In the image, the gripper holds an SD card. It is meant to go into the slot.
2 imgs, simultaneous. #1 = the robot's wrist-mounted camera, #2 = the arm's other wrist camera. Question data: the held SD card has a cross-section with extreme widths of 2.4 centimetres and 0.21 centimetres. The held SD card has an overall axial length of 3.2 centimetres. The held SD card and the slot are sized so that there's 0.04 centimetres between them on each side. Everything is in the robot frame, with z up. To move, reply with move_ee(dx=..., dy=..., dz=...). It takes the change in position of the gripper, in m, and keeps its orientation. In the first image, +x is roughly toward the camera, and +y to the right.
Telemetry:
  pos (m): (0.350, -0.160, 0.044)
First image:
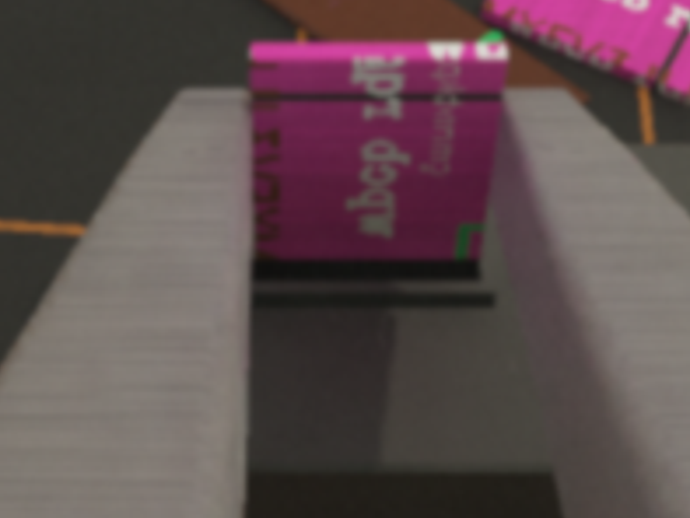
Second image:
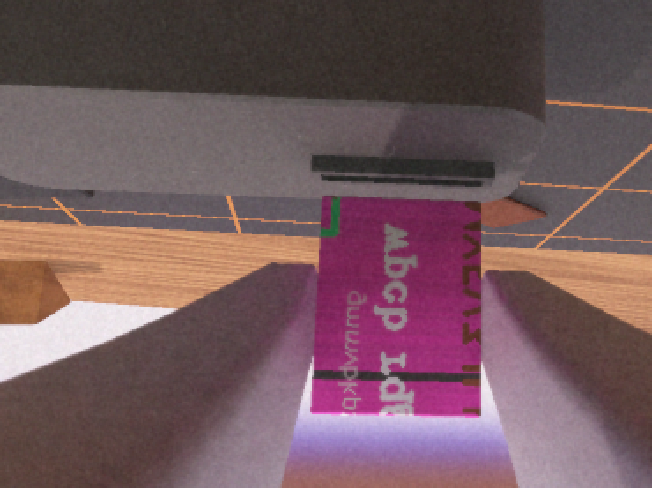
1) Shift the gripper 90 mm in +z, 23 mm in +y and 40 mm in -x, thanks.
move_ee(dx=-0.040, dy=0.023, dz=0.090)
